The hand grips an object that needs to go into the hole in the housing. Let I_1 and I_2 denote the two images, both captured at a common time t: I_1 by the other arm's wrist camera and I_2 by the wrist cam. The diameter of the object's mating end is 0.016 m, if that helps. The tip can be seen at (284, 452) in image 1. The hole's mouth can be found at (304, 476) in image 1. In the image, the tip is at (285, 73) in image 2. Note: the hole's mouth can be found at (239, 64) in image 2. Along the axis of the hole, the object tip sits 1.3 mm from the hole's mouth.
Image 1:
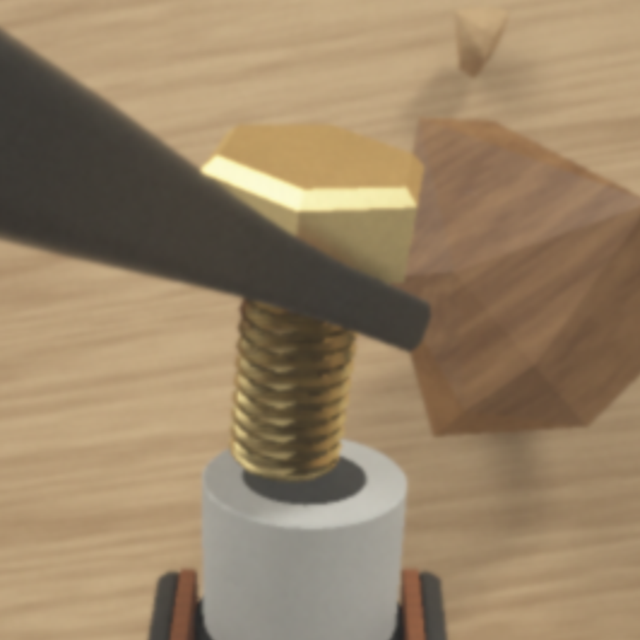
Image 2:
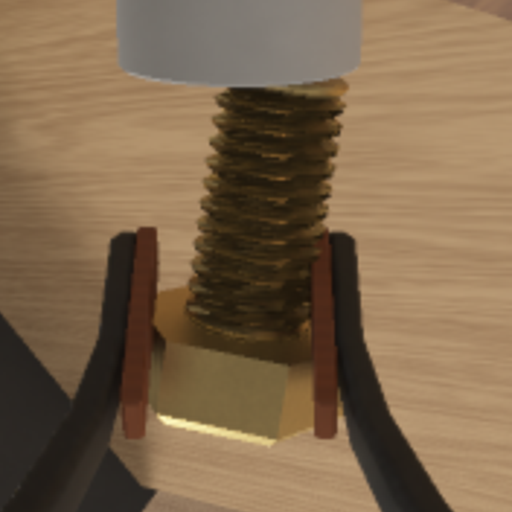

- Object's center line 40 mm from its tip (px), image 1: (317, 169)
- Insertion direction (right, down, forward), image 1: [-0.04, 0.87, 0.49]
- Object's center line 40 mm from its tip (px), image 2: (235, 388)
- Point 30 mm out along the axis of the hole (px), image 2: (240, 306)
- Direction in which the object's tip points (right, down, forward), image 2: [0.15, -0.96, -0.23]
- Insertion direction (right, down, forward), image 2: [0.00, -0.97, -0.26]
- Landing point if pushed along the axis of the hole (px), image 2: (285, 62)
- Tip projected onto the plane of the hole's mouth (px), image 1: (284, 461)
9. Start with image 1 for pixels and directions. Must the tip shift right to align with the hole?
Yes
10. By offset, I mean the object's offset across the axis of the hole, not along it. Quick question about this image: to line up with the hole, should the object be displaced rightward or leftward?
It should be displaced rightward.
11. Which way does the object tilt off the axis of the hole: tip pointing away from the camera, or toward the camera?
Away
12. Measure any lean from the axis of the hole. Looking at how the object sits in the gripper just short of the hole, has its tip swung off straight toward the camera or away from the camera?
Its tip has swung 8° away from the camera.
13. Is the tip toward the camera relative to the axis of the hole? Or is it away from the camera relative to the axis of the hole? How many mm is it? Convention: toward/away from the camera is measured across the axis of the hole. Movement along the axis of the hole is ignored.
Away, 4.6 mm
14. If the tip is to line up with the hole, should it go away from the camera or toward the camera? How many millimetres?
Toward, 4.6 mm
